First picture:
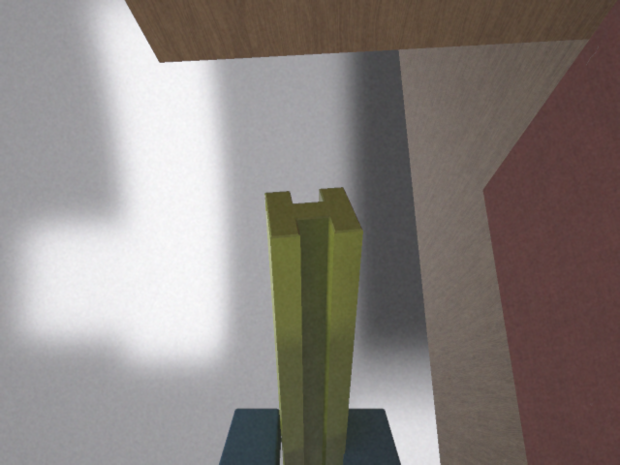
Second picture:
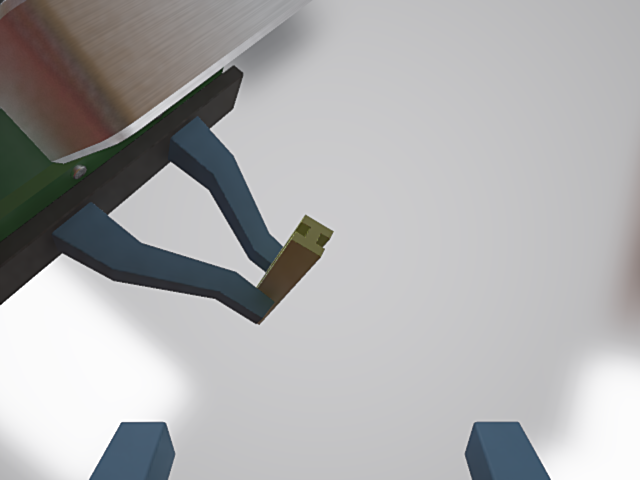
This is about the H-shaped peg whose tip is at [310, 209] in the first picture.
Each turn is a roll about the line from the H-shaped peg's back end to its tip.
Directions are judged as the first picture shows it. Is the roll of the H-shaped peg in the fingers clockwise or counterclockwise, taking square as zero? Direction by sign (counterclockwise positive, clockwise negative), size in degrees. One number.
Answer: 8

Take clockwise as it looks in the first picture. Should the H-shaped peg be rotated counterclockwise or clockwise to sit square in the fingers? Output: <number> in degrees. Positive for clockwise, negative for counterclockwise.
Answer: 8
